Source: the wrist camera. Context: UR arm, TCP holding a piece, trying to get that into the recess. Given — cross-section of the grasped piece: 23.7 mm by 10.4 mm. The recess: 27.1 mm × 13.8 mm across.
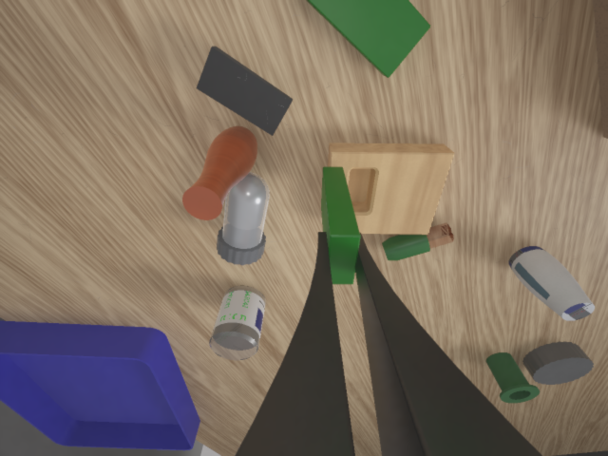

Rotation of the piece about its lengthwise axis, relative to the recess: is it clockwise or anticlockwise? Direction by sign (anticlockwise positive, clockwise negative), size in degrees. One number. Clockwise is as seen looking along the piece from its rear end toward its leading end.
0
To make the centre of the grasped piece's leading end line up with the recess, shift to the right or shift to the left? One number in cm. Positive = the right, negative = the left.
1.44
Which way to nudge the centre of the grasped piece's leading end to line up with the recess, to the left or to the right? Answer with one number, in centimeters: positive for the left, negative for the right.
-1.44
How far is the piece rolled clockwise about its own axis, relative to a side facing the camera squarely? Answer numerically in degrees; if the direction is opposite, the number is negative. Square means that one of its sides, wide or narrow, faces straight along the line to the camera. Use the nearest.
11
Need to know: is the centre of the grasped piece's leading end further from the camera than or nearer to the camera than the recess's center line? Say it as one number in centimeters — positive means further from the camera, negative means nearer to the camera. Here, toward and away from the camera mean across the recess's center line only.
-0.91
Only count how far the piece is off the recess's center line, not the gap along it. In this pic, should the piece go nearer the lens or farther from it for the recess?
Farther
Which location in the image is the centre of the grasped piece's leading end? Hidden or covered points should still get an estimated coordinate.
(331, 187)
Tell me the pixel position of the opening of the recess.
(360, 192)
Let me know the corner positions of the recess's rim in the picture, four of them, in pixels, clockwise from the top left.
(350, 169), (376, 169), (369, 213), (345, 213)
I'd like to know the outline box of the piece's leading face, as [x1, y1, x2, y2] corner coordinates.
[321, 167, 342, 205]
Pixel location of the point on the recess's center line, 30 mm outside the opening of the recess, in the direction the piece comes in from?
(370, 223)
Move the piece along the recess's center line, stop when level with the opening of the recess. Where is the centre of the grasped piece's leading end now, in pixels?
(331, 185)
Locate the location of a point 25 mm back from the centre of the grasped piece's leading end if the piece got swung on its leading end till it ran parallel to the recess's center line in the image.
(335, 212)
